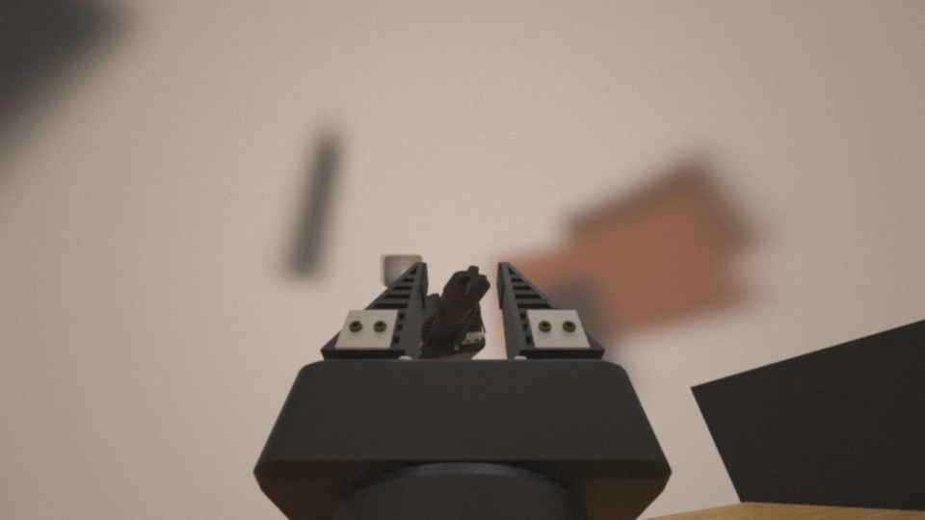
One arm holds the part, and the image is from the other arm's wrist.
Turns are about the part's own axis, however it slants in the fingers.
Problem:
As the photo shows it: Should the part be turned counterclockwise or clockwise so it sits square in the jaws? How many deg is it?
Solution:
Counterclockwise, 17 degrees
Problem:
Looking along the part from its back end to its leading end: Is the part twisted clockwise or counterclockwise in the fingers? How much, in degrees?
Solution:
Counterclockwise, 17 degrees
